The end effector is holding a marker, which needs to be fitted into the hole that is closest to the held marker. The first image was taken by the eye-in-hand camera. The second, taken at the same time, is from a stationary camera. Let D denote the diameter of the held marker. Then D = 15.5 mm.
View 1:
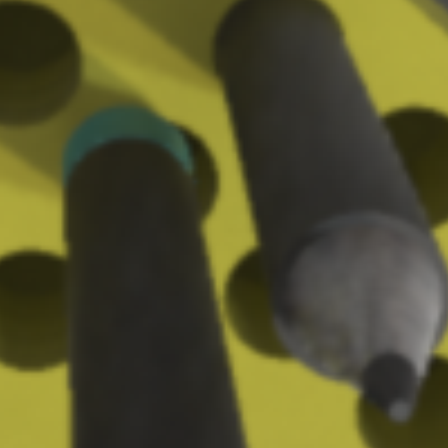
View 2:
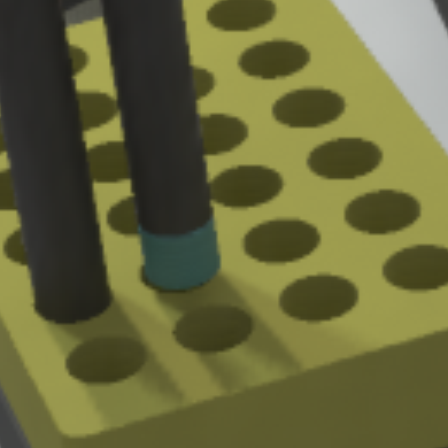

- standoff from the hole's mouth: 2.8 mm
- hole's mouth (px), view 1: (153, 182)
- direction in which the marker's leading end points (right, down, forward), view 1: [0.01, -0.23, 0.97]
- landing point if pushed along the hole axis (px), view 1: (124, 157)

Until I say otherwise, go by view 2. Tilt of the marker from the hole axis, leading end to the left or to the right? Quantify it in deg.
0°
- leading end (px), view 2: (183, 271)
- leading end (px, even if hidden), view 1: (125, 164)
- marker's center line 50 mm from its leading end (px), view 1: (143, 320)

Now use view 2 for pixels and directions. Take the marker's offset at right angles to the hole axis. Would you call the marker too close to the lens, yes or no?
Yes

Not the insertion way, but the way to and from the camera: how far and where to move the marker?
4.6 mm farther from the camera
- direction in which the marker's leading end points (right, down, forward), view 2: [0.07, 0.78, 0.62]
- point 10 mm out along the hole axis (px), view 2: (172, 229)
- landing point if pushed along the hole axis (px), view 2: (185, 282)
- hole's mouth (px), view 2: (178, 270)

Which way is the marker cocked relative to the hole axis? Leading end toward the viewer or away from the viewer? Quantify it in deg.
toward, 1°
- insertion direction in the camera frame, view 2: [0.06, 0.77, 0.64]

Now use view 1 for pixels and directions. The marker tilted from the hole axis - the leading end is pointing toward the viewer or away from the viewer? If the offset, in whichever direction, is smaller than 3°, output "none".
none

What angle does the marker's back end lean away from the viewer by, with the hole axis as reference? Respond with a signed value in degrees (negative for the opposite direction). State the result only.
1
